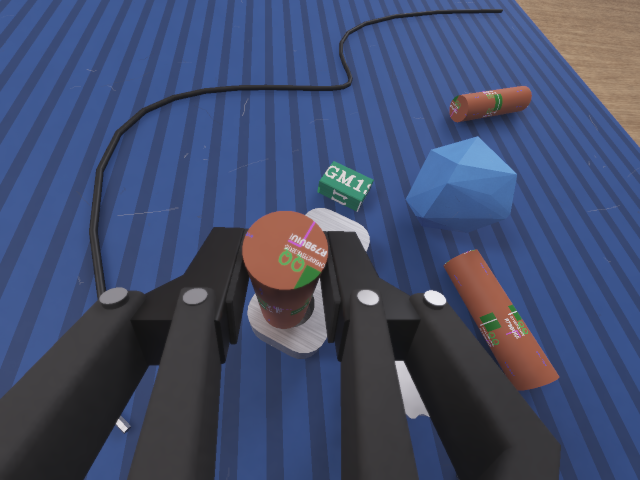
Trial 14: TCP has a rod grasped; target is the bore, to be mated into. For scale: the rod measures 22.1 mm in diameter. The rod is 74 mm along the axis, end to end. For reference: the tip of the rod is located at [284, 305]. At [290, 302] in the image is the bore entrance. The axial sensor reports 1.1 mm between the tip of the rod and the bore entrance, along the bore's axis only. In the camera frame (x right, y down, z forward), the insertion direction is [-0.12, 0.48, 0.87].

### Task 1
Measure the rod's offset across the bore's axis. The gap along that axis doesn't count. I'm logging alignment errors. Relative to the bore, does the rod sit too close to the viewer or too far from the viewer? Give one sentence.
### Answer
It sits too close to the viewer.

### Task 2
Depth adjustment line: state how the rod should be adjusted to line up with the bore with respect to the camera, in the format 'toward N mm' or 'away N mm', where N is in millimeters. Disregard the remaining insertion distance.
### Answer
away 1.9 mm

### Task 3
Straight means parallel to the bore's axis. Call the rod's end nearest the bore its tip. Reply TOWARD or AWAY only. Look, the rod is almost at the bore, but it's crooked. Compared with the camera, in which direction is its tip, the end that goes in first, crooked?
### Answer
AWAY

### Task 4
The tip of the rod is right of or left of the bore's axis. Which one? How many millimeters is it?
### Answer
left, 2.9 mm

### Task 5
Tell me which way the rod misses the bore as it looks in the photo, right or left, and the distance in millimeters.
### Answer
Left, 2.9 millimeters

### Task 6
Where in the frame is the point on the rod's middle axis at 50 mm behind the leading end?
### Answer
[285, 275]

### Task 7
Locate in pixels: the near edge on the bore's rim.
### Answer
[288, 327]

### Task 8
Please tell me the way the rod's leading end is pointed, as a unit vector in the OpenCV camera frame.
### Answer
[-0.12, 0.41, 0.91]

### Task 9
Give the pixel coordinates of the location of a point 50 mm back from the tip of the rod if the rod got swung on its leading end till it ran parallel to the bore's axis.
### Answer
[286, 263]

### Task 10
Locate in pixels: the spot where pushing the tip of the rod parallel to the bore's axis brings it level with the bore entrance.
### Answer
[284, 306]

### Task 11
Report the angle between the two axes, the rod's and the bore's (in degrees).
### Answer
5 deg
